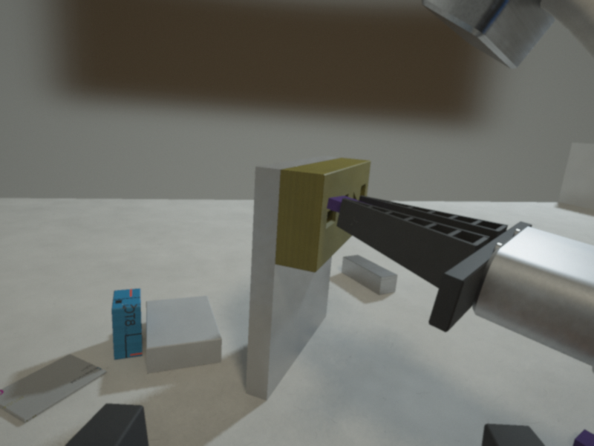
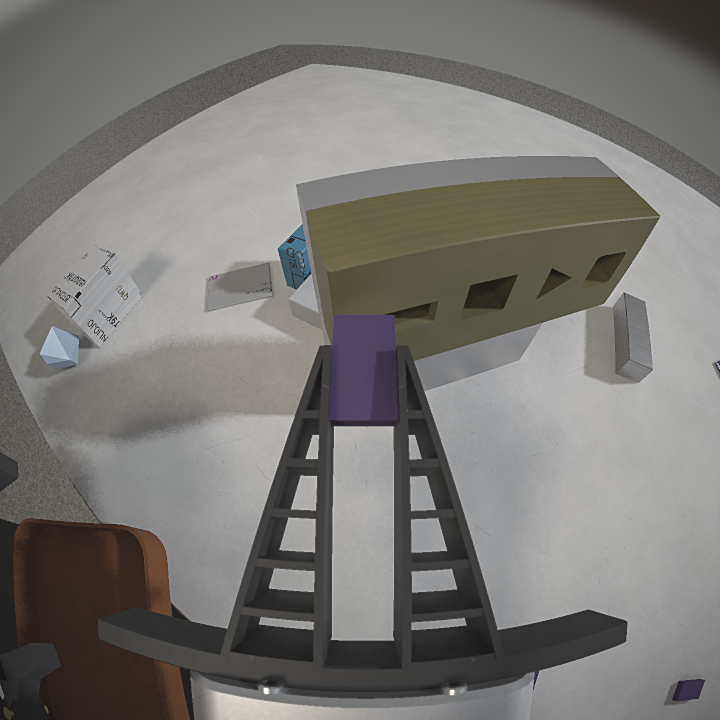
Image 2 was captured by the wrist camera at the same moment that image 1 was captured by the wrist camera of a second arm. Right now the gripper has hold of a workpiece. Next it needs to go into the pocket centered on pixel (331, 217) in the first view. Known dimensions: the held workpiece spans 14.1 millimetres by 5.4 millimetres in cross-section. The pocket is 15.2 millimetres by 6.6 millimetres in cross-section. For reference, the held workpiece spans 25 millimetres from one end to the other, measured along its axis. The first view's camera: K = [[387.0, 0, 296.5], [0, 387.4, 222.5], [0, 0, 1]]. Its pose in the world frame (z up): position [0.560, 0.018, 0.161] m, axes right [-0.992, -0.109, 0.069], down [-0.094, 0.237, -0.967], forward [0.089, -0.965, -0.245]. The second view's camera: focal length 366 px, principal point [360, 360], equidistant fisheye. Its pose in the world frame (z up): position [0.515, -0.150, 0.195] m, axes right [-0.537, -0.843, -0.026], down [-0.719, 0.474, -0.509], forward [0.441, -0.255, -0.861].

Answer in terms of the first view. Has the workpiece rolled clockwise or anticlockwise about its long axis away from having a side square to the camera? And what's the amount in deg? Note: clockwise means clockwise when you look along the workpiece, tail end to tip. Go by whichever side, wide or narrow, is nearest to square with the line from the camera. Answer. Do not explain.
Anticlockwise, 15°

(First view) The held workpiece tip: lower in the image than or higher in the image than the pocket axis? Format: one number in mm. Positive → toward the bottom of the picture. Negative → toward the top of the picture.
-8.3

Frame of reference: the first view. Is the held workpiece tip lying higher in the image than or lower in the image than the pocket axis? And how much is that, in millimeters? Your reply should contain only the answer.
Higher, 8.3 mm

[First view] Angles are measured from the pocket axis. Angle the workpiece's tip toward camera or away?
toward

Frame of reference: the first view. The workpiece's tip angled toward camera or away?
away

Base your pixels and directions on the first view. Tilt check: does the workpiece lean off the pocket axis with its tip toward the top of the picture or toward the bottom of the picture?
Up

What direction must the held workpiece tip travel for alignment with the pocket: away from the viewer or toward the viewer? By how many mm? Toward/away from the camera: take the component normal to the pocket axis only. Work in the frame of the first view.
Away, 16.1 mm
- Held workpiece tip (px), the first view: [335, 201]
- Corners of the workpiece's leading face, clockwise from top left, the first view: [328, 197], [343, 195], [341, 205], [326, 208]
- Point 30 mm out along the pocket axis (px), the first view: [385, 225]
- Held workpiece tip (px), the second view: [364, 320]
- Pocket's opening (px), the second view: [406, 319]
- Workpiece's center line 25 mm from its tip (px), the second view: [363, 423]
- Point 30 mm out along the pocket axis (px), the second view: [450, 414]
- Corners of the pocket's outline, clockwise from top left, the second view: [381, 318], [433, 305], [430, 319], [380, 332]
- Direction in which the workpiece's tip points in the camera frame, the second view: [0.01, -0.91, 0.41]
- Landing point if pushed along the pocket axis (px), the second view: [357, 305]
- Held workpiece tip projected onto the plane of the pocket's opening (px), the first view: [325, 200]

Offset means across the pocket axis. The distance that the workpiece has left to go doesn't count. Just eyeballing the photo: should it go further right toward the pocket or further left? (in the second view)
It should go further right.

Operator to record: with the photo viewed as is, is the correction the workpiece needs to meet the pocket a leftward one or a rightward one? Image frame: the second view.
Rightward
